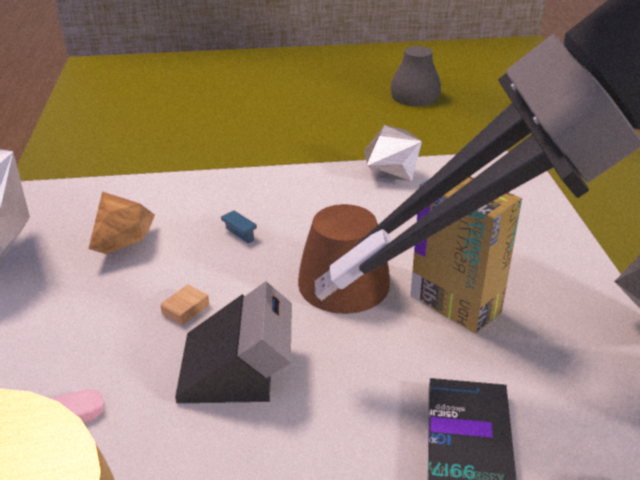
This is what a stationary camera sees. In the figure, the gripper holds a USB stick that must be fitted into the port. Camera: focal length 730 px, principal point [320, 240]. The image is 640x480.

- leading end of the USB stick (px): [317, 290]
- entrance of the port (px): [275, 305]
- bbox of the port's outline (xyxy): [271, 294, 279, 316]
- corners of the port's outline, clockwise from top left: [272, 294], [279, 300], [278, 316], [271, 310]
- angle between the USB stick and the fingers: 0°
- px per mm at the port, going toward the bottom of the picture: 1.9
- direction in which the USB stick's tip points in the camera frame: [-0.74, 0.57, 0.35]
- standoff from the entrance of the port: 27.4 mm
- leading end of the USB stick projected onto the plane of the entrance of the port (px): [278, 317]
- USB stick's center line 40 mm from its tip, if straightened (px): [379, 248]
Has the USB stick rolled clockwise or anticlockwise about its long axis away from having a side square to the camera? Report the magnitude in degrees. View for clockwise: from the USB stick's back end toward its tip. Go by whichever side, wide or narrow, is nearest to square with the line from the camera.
anticlockwise, 33°
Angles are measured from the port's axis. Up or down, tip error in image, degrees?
Down 2°
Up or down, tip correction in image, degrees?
Up 2°
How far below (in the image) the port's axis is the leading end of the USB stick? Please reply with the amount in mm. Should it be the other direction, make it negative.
6.1
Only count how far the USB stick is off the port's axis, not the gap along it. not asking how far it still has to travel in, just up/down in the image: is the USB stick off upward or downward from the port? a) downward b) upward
a
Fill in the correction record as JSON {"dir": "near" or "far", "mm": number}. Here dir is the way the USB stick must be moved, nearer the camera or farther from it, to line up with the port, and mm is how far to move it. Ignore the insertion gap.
{"dir": "far", "mm": 5.4}
